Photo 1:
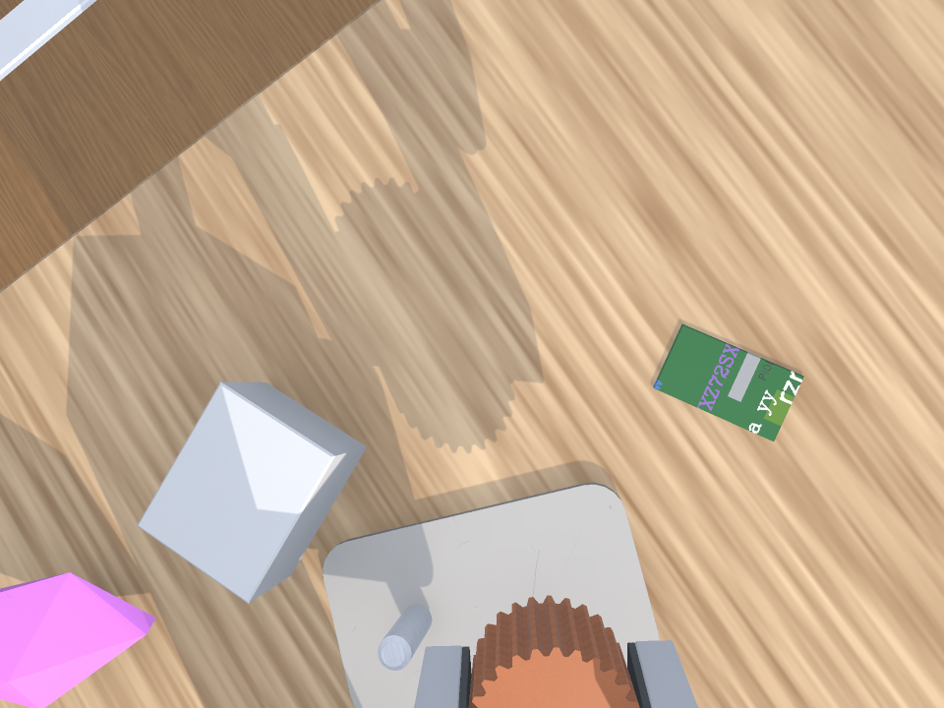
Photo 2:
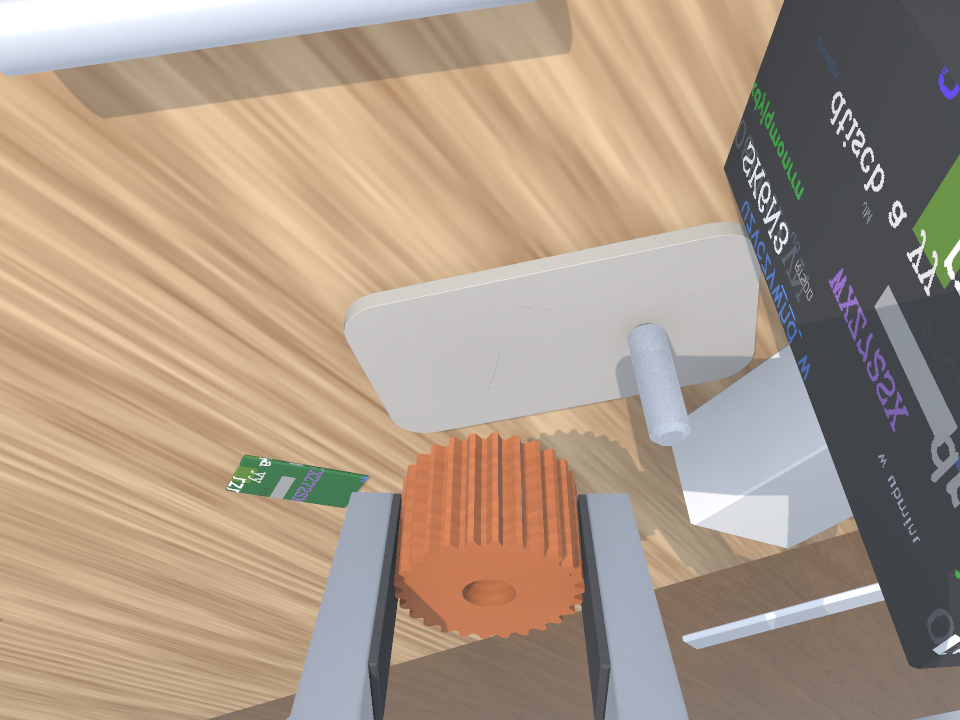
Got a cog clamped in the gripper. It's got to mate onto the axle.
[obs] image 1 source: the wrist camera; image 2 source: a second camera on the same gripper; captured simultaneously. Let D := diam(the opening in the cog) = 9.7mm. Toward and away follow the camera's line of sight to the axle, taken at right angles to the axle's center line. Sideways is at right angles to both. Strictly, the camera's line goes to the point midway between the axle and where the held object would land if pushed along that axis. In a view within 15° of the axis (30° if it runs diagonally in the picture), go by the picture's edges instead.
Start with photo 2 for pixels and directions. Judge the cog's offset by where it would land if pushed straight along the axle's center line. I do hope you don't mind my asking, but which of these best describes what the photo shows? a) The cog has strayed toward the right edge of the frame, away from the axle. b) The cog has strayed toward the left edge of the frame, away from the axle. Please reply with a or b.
b

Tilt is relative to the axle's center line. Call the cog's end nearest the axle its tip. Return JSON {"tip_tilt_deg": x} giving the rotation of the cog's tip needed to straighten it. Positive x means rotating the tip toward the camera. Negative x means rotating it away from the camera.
{"tip_tilt_deg": 9}

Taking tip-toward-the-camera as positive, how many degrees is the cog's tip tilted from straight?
-9 degrees

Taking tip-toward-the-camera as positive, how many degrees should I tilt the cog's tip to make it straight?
9 degrees

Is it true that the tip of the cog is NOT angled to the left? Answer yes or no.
yes

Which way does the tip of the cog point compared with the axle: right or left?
Right
